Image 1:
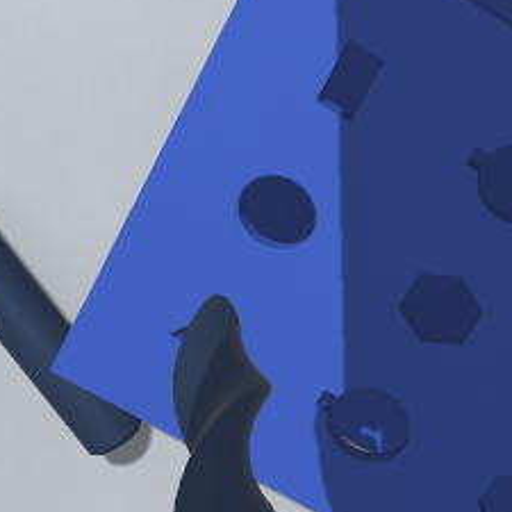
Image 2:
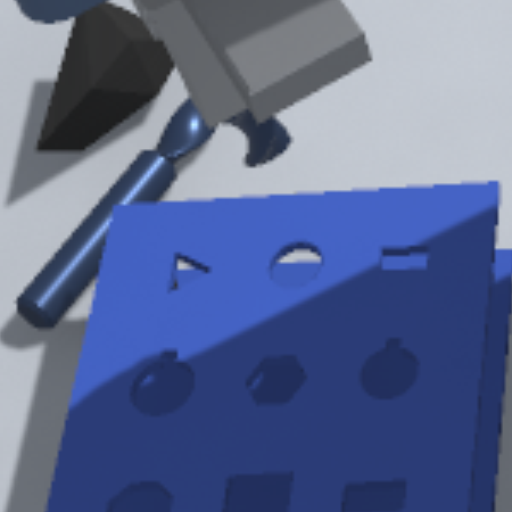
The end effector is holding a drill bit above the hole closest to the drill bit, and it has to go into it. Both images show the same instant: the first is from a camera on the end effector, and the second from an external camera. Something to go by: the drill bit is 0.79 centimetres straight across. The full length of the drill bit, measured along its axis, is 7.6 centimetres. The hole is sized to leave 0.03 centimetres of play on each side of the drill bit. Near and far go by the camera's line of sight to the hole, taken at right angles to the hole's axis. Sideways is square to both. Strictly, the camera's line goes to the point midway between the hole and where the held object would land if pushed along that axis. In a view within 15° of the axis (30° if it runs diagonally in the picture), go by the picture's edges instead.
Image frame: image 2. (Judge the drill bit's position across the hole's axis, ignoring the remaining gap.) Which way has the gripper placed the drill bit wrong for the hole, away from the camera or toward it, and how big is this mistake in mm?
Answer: Toward the camera, 4.5 mm.
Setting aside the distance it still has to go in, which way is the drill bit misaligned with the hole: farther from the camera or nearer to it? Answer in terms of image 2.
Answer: Nearer
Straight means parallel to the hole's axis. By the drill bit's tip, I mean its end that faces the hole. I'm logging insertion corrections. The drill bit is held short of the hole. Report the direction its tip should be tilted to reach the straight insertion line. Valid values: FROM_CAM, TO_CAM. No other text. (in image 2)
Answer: TO_CAM
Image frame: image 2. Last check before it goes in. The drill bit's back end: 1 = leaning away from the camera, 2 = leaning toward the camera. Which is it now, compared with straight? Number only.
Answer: 2
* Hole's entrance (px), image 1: (276, 214)
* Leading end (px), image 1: (220, 333)
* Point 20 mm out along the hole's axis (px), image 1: (220, 277)
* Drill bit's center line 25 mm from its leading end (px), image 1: (228, 496)
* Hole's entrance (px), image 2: (294, 264)
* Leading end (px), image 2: (267, 150)
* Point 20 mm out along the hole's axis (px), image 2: (270, 190)
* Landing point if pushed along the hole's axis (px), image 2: (309, 283)
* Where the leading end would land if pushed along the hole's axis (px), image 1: (318, 210)
